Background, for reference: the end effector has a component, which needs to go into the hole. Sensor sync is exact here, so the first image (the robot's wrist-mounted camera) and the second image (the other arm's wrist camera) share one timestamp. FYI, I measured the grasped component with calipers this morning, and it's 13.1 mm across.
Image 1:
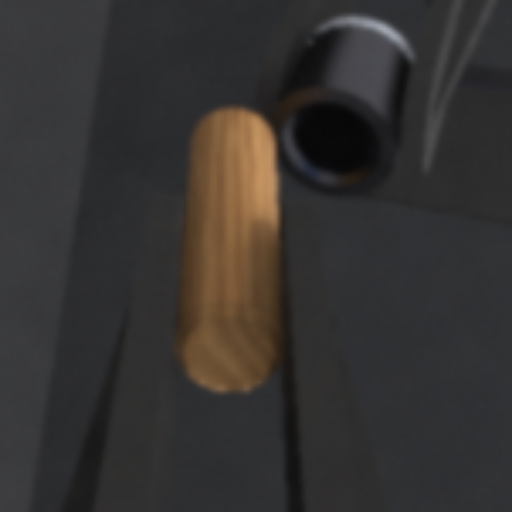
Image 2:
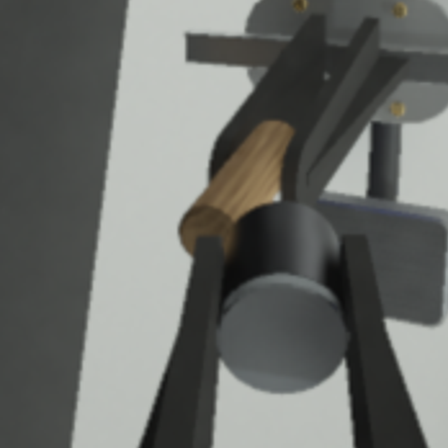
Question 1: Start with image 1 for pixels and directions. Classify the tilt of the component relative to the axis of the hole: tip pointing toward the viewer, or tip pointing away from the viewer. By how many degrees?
10° away
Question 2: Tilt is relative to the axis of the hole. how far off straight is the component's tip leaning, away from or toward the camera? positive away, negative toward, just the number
+10°
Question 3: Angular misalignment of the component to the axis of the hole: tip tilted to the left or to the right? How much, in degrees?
14° left
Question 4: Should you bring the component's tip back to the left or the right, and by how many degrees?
The right, 14°
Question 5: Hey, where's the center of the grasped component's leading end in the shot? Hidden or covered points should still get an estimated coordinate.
(232, 141)
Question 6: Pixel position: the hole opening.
(331, 143)
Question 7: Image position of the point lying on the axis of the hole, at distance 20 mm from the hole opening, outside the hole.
(302, 220)
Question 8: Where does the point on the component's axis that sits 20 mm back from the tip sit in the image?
(231, 214)
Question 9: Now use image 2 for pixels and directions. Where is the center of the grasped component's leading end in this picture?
(206, 239)
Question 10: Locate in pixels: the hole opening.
(281, 251)
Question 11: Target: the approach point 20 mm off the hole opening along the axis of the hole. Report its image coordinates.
(281, 194)
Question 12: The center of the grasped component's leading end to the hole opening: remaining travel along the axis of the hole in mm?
7.1 mm
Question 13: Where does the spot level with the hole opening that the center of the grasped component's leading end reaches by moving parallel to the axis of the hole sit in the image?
(203, 261)
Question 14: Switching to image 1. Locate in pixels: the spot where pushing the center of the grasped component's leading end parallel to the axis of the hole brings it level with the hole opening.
(245, 117)
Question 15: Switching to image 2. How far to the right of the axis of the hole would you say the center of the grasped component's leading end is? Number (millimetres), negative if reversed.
-14.3
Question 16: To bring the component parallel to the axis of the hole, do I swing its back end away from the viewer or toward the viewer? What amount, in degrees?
3° toward
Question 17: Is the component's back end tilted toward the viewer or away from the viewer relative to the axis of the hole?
Away
